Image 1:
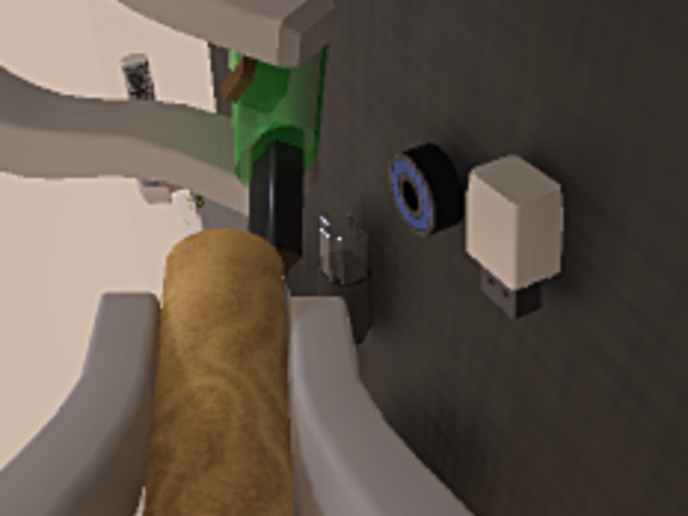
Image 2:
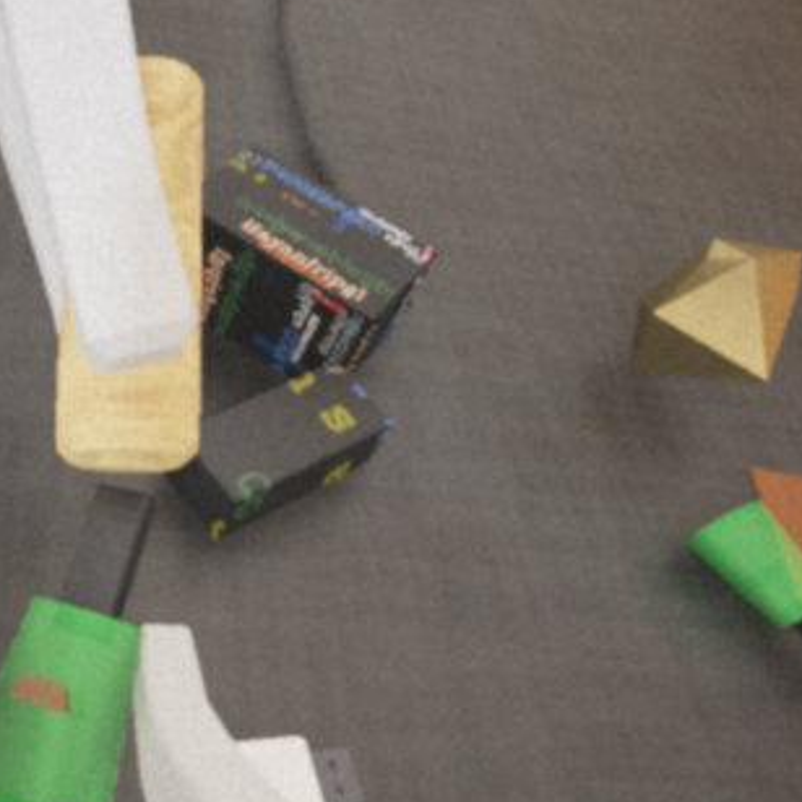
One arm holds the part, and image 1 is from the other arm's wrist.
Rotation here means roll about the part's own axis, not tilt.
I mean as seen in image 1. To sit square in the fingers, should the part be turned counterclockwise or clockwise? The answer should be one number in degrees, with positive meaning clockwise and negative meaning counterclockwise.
-24

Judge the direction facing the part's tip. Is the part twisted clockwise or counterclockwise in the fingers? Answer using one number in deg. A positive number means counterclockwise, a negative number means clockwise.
-24

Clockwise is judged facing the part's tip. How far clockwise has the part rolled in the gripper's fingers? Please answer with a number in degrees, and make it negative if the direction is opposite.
24

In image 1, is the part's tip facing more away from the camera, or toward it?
toward

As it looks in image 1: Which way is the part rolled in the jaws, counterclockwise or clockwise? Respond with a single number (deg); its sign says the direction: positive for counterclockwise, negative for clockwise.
-24
